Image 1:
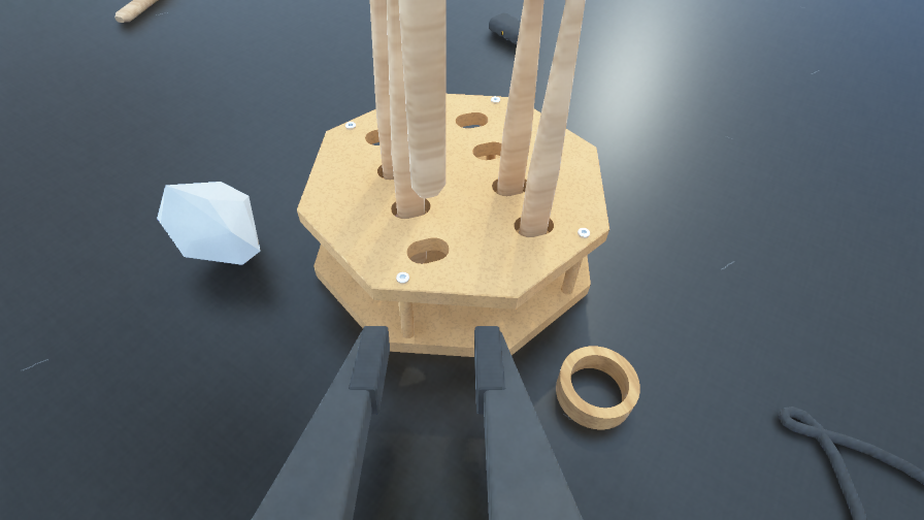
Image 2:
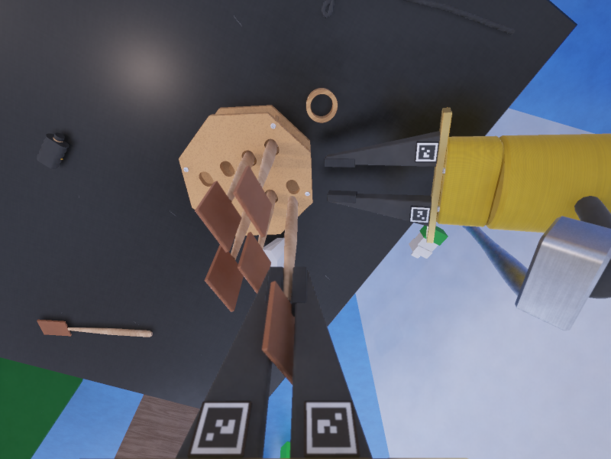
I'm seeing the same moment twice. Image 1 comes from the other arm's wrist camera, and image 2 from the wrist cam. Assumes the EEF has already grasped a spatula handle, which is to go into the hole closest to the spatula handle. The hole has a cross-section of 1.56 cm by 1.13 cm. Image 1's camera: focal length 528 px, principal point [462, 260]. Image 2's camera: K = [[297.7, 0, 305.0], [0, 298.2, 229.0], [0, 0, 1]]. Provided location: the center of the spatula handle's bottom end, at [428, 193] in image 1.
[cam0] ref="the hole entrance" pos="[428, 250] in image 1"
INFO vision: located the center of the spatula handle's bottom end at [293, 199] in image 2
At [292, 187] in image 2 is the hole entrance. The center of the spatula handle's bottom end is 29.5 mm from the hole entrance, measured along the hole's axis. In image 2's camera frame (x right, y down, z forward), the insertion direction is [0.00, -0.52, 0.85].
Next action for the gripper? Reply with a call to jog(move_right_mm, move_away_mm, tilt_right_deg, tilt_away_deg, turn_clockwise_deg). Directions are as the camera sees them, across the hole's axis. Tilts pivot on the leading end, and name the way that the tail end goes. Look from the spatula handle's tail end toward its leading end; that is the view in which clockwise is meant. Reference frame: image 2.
jog(-1.2, 1.3, 0, 0, 0)
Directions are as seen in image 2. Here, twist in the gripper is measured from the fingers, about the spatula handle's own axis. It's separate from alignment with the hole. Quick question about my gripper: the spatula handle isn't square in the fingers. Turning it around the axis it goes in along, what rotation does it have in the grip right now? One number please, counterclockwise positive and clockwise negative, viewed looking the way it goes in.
25°
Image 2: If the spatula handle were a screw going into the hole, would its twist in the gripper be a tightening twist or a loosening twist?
It would be a loosening twist of 25 degrees.
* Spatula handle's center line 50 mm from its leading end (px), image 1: [423, 43]
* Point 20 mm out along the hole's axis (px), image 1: [426, 211]
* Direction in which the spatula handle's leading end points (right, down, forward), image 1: [-0.02, 0.64, 0.77]
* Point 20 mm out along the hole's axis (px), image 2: [292, 196]
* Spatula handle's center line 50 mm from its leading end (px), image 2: [291, 229]
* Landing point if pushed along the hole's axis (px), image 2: [294, 185]
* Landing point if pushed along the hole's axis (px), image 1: [430, 253]
